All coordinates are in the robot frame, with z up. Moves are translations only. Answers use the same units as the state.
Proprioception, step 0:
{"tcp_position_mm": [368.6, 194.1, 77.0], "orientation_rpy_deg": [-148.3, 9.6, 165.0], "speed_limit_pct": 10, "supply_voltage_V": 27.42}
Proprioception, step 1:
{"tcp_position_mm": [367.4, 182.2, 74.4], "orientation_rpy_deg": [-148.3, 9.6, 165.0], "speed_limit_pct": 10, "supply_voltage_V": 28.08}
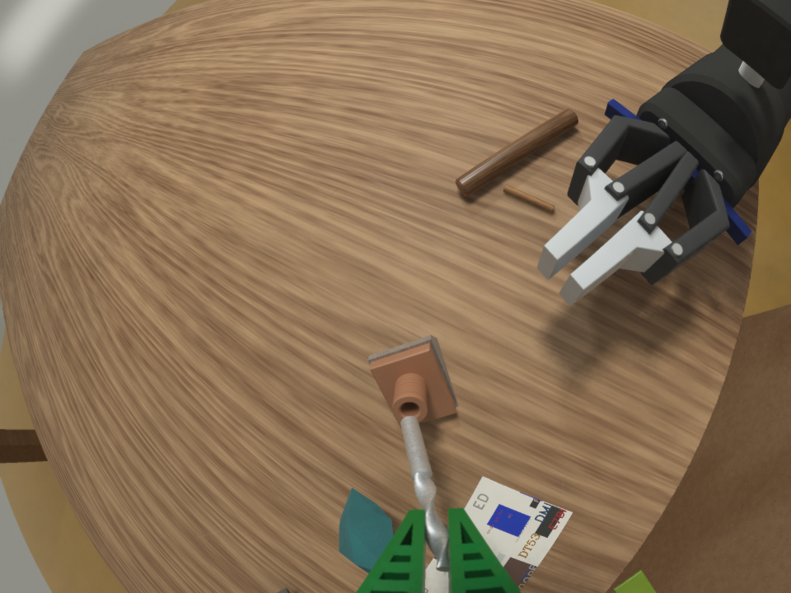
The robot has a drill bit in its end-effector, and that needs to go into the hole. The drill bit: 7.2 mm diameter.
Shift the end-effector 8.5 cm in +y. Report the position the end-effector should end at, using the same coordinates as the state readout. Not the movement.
[367.4, 267.2, 74.4]
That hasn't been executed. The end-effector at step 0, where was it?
[368.6, 194.1, 77.0]
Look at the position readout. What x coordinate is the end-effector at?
367.4 mm
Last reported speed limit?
10%
